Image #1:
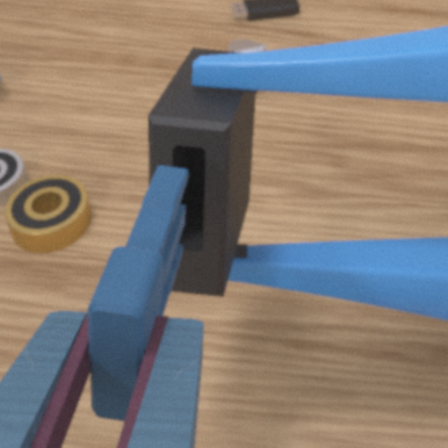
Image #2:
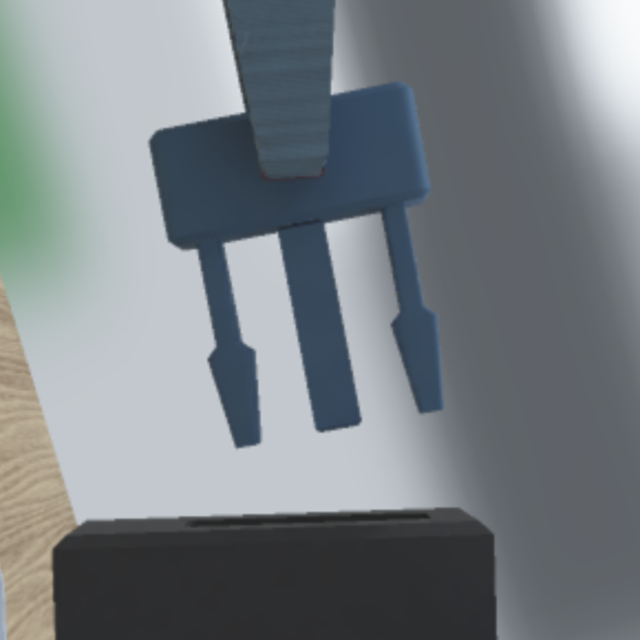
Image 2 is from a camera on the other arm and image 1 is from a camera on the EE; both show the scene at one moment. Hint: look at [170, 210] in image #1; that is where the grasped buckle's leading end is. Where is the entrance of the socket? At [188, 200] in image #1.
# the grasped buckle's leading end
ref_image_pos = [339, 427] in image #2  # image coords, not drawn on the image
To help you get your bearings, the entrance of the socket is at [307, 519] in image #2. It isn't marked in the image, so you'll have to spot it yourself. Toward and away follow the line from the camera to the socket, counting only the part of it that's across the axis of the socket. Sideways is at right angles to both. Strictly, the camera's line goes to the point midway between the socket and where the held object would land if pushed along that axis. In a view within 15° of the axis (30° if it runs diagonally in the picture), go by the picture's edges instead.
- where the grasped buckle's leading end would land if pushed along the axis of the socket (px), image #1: [182, 184]
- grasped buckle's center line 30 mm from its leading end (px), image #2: [295, 196]
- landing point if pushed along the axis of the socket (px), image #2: [342, 517]

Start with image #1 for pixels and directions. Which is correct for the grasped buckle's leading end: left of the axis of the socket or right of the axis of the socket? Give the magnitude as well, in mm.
left, 2.8 mm

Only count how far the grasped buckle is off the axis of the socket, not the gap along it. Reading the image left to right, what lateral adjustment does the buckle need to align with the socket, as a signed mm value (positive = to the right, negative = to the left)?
+2.8 mm
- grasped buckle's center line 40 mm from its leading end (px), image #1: [116, 365]
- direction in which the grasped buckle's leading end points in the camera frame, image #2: [0.19, 0.98, 0.04]
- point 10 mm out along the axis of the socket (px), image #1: [178, 223]

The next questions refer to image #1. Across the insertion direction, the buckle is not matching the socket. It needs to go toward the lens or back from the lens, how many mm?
Back from the lens, 3.8 mm.

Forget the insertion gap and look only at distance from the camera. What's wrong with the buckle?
Too close to the camera.
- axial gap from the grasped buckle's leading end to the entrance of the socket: 11.5 mm

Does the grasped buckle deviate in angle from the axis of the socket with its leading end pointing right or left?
left

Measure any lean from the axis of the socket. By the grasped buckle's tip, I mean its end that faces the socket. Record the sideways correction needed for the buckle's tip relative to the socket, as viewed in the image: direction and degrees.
Right, 4°

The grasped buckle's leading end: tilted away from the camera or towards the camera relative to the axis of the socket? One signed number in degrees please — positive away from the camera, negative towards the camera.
-8

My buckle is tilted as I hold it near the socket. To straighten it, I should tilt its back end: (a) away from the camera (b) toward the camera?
b

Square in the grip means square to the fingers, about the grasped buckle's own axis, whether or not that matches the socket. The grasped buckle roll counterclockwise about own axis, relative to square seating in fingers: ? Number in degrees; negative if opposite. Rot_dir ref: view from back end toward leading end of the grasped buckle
-4

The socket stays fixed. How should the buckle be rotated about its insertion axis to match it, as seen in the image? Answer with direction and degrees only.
counterclockwise 4 degrees

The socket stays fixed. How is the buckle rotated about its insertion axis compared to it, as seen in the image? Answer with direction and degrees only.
clockwise 4 degrees
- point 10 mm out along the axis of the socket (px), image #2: [305, 441]

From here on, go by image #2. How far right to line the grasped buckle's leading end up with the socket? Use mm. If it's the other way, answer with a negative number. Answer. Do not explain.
-4.4

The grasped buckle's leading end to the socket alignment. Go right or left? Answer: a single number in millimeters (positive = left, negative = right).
4.4
